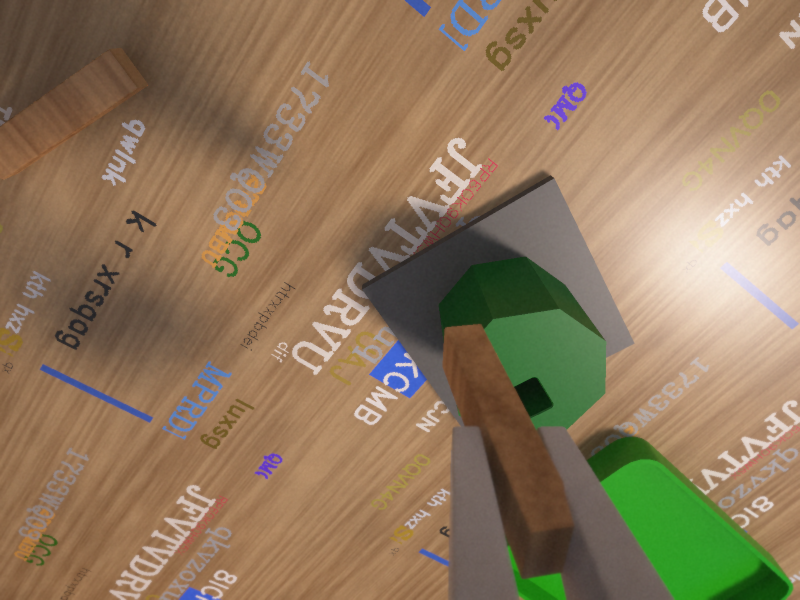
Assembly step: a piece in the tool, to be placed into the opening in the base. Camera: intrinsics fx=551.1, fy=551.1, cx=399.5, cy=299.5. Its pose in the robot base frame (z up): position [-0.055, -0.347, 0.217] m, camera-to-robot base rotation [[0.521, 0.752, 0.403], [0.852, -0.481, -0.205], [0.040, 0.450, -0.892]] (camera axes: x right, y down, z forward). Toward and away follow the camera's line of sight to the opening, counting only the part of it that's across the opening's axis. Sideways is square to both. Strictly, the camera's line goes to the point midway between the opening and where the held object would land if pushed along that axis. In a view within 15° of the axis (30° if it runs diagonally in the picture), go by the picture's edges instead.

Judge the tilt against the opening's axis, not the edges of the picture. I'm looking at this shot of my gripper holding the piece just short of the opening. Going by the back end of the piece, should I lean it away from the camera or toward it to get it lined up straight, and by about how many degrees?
Toward the camera, 8°
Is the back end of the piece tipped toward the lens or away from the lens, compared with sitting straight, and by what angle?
Away from the lens, 8°
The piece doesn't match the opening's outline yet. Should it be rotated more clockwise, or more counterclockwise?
It should be rotated more counterclockwise.
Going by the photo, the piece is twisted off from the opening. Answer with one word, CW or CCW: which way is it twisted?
CW
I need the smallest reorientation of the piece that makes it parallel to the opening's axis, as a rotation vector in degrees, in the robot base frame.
[4, -8, 0]
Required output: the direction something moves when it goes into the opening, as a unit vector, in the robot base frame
[0.00, 0.00, -1.00]
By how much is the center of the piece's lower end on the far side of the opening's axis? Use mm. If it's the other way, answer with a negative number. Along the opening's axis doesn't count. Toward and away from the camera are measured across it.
-52.6
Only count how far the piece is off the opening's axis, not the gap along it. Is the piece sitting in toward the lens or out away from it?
in
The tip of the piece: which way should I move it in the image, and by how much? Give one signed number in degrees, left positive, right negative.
-5°
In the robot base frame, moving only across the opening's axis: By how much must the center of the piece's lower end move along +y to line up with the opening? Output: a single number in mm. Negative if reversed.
4.7
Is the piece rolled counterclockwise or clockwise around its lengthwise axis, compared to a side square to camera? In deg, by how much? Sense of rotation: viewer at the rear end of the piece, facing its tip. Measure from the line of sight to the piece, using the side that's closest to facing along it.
Clockwise, 23 degrees
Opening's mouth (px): (530, 398)
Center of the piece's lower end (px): (461, 346)
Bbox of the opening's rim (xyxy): [505, 376, 553, 420]
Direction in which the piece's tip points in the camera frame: [-0.17, -0.52, 0.84]
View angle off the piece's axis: 40 degrees
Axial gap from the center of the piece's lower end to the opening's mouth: 33.1 mm
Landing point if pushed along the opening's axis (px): (447, 294)
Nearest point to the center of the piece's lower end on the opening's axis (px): (556, 462)
